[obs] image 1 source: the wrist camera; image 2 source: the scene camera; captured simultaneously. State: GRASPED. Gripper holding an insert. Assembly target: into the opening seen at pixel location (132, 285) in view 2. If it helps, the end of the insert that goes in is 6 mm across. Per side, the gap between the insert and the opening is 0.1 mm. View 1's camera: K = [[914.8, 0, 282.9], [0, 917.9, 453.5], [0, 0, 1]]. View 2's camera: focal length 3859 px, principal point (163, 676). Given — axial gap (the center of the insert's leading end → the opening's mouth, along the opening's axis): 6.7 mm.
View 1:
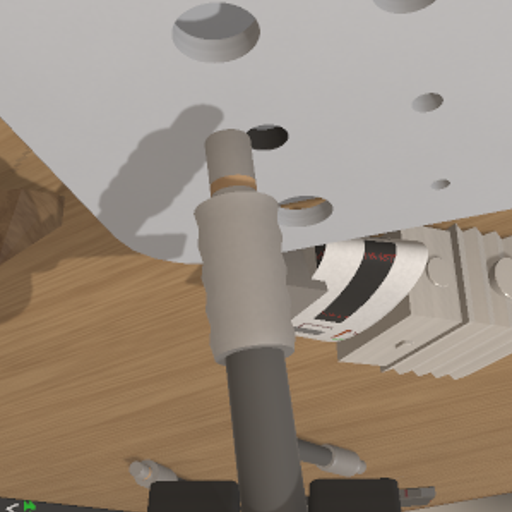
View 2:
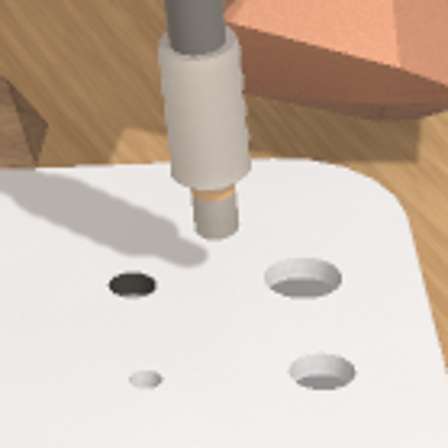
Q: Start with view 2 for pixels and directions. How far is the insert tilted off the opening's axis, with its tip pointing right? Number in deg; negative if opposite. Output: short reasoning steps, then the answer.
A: Tip at (217, 228)
30 mm back along its center line: (196, 32)
If it were straight, that would be at (219, 28)
The difference has a component of 22.5 px left
At about 7.75 px/mm, that's 22.5 / 7.75 = 2.9 mm
Its tail end leans asin(2.9 / 30) = 6° that way, so its tip points right
Answer: +6
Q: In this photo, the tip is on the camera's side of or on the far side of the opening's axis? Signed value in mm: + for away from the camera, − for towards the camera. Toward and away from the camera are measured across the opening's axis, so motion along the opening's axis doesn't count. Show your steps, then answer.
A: View 2: tip at (217, 228), opening at (132, 285)
View 1: tip at (227, 140), opening at (266, 137)
Let g be the gap along the axis, d the offset away from view 2's camera, and s the offset to the right in view 2
s ≈ 11.3 mm
In view 2 it looks 7.5 mm out along the axis: 0.85 g + 0.53 d - 0.01 s = 7.5
In view 1 it looks -5.0 mm across the axis (right is positive): -0.99 d - 0.13 s = -5.0
Solving: g = 6.7 mm, d = 3.6 mm
Answer: +3.6
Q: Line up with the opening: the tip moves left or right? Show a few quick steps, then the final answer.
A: Tip at (217, 228), opening at (132, 285)
Gap along the axis ≈ 6.7 mm
Pushed straight in, it lands at (216, 270)
Its miss has a component of 84.1 px right
Scale that way ≈ 7.43 px/mm
Offset = 84.1 / 7.43 = 11.3 mm
Answer: left
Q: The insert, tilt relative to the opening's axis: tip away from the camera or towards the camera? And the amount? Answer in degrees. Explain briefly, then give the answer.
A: If it were straight, the insert would be seen about 59° from end-on
It's seen about 57° from end-on
Its tail end leans 59 - 57 = 2° towards the camera, so its tip points away from the camera
Answer: 2° away
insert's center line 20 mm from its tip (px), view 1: (246, 288)
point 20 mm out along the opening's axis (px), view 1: (277, 267)
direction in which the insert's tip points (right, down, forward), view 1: [-0.13, -0.98, 0.14]
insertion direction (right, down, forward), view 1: [-0.08, -0.97, 0.23]
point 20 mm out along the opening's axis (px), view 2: (132, 155)
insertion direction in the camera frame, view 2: [0.00, 0.79, 0.61]
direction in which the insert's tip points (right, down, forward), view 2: [0.10, 0.77, 0.64]
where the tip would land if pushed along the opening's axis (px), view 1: (223, 94)
